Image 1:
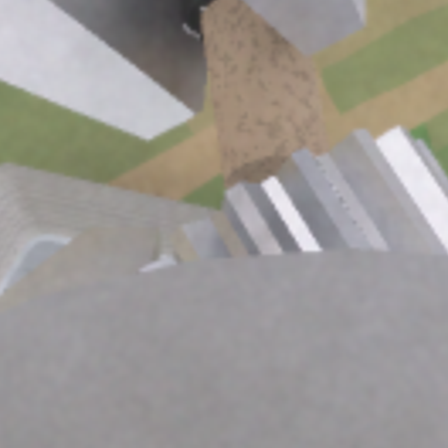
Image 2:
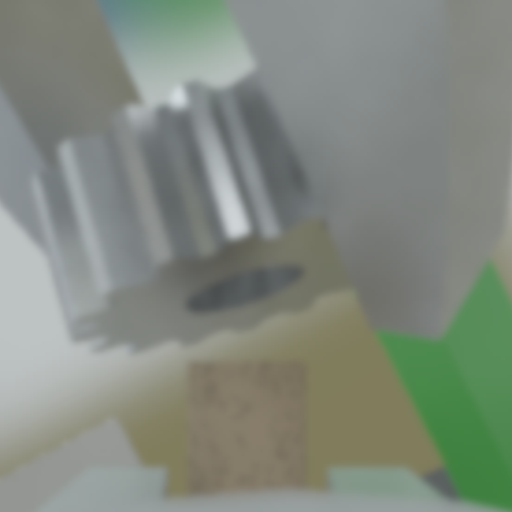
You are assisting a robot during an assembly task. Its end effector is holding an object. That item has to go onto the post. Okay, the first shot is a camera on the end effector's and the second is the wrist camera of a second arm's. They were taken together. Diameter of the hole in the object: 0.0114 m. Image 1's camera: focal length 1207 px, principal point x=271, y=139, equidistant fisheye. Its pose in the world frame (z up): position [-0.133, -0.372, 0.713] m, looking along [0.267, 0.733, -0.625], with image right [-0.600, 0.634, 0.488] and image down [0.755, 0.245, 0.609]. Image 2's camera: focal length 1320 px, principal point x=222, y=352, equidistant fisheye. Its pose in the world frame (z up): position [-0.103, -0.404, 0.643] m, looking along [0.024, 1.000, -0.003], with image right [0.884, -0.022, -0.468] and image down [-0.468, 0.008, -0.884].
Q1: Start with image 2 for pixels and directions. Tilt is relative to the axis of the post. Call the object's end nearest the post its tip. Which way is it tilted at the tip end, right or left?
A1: right

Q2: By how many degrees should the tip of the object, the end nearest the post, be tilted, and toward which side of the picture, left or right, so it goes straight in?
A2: 17° to the left

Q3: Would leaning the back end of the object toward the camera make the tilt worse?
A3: No

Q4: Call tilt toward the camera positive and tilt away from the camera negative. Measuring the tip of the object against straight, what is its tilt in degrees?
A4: +13°

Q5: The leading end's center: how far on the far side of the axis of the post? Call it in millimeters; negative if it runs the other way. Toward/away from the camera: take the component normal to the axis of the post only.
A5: -2.0
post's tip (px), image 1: x=279, y=178
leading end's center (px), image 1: x=278, y=233
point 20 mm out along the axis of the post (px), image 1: x=311, y=371
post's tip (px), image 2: x=246, y=361
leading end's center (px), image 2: x=244, y=289
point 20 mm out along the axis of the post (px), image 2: x=246, y=145
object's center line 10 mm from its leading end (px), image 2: x=212, y=189
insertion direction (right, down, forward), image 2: [0.00, 1.00, 0.00]
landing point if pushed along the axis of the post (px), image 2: x=244, y=361
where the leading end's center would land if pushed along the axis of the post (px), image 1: x=268, y=172
